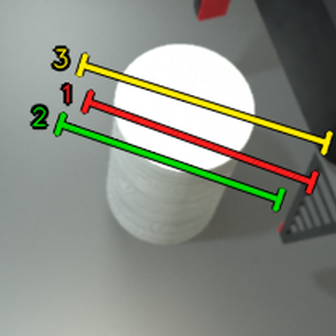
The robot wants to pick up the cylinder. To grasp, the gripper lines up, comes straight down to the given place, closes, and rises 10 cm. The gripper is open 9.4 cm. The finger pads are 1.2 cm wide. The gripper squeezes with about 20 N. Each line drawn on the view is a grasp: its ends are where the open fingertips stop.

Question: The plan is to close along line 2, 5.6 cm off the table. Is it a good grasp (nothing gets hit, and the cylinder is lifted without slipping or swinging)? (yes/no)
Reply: yes
